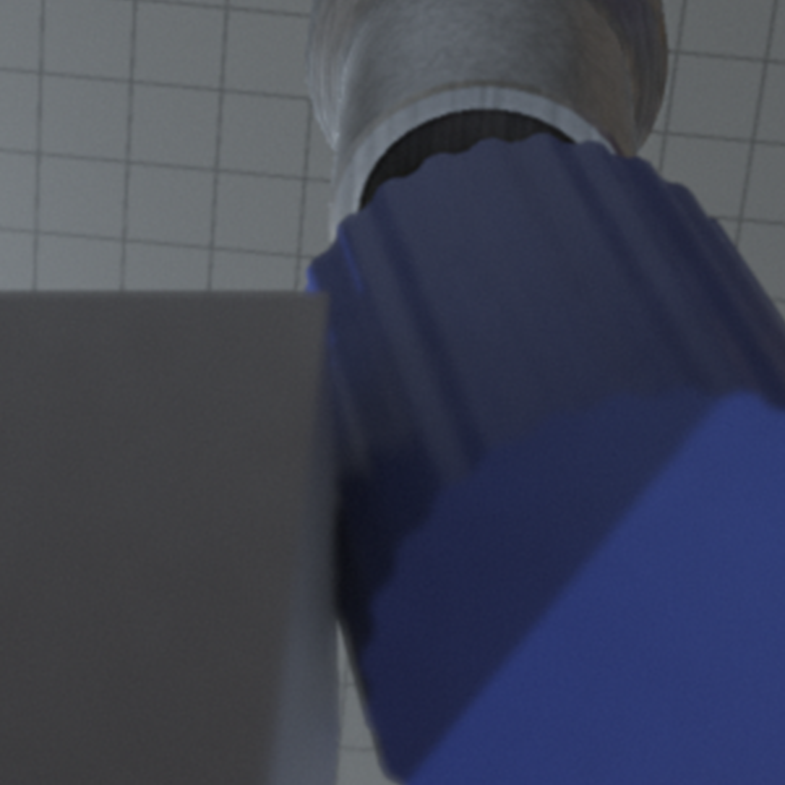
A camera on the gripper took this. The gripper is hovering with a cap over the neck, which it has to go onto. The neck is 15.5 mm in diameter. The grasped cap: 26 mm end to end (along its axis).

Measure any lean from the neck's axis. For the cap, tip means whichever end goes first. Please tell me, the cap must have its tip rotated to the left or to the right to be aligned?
To the right.
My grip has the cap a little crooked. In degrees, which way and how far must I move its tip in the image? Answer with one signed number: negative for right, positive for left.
-10°
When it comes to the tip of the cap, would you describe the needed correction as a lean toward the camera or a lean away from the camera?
Toward
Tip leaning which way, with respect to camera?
Away from the camera.
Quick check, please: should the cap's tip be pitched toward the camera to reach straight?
Yes
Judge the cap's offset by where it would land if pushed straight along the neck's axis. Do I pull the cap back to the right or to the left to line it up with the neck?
left
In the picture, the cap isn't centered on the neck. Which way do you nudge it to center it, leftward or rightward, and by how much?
Leftward, 1.6 mm
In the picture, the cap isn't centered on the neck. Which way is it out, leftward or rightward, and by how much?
Rightward, 1.6 mm
